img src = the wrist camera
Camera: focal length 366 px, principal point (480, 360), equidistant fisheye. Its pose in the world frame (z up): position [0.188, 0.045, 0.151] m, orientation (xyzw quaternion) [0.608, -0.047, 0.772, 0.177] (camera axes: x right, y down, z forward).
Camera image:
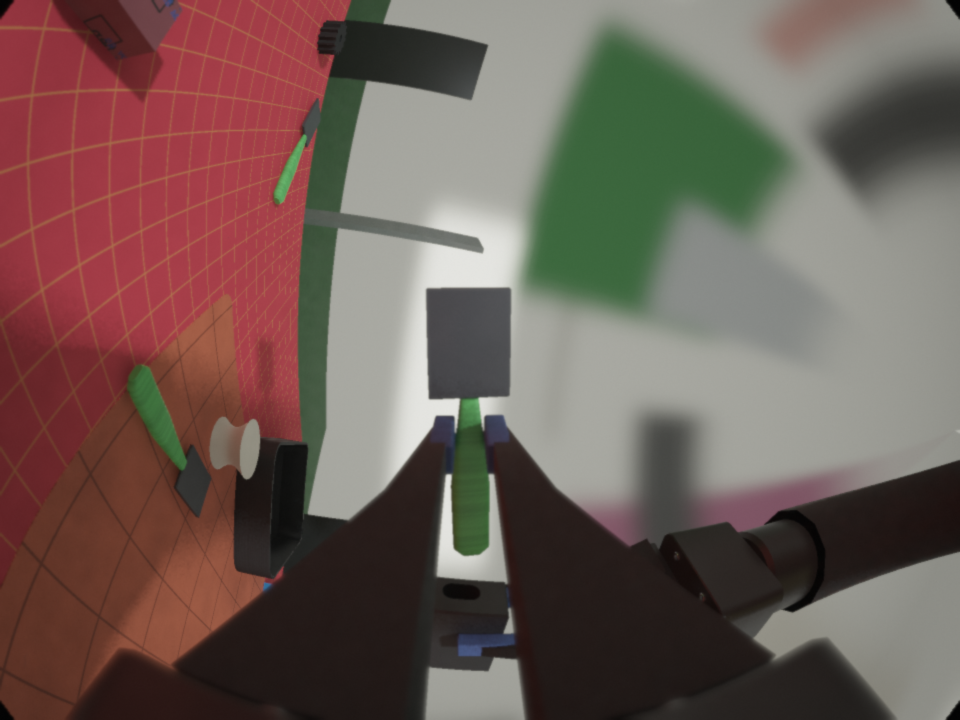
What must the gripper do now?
Swing the gripped object's back end 9° to the right and 4° toward the viewer, pivoting on its leading end. Roll it 8° clockwise, as seen from its back end. Shift the gripped object 0.9 mm to the left and 4.6 mm toward the viewer. Then push it straight in.
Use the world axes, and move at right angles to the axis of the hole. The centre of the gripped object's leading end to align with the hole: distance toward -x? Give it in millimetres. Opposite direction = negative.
4.1
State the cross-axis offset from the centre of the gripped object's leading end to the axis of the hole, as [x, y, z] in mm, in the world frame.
[-4.1, 0.1, -2.3]
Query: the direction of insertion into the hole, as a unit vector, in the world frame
[-0.05, -1.00, 0.06]
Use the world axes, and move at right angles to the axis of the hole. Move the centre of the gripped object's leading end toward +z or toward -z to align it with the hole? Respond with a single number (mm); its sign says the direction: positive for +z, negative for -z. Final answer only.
-2.3
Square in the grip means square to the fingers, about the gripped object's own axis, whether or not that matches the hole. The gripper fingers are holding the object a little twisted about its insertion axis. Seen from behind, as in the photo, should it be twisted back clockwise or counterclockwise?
Clockwise
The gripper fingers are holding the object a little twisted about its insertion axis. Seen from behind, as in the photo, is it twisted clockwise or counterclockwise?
Counterclockwise
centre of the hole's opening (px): (461, 591)
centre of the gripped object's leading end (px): (471, 552)
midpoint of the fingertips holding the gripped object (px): (469, 427)
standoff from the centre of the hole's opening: 23.8 mm
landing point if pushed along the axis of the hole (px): (464, 585)
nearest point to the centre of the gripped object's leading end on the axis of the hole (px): (467, 559)
